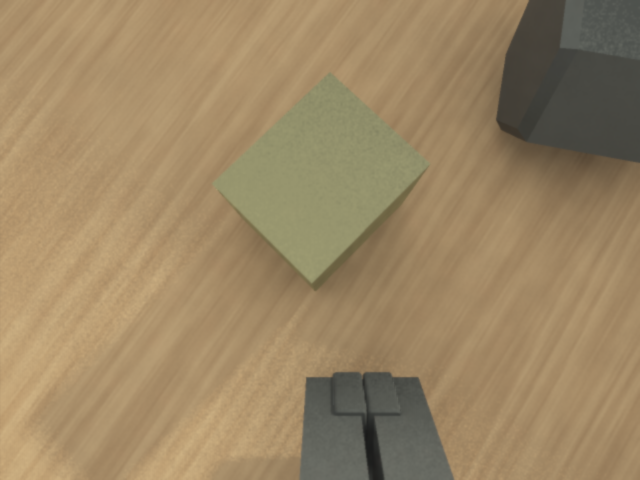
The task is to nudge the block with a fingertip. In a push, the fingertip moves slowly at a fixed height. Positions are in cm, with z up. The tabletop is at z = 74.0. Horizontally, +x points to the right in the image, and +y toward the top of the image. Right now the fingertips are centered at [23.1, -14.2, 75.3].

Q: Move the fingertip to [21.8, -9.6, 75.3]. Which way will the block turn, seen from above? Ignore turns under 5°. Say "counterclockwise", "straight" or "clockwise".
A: clockwise
